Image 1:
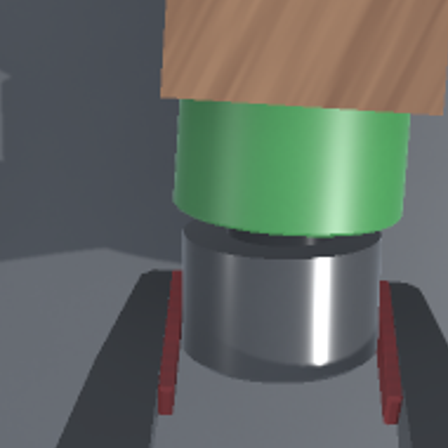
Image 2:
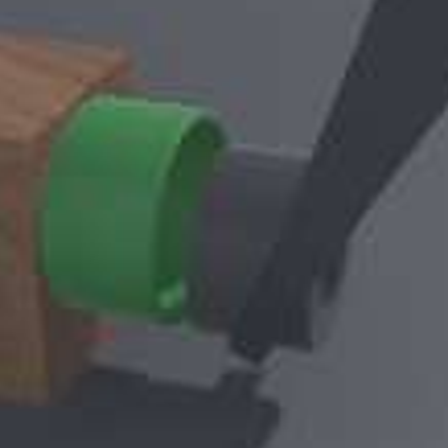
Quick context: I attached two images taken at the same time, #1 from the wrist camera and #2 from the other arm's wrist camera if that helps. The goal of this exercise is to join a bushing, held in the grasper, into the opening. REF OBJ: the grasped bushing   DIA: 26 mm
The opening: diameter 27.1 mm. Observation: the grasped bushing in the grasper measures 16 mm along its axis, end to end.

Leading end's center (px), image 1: (282,230)
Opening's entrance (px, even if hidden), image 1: (287,208)
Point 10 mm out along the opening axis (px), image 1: (282,283)
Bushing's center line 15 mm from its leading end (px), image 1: (280,340)
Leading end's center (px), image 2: (217,239)
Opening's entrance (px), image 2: (193,219)
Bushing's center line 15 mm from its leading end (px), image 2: (327,257)
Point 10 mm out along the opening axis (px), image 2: (264,230)
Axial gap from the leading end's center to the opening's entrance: 3.6 mm
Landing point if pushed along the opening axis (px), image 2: (193,234)
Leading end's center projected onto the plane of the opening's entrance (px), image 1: (284,203)

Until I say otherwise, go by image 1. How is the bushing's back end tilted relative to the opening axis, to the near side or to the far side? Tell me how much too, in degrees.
Far side, 1.5 degrees
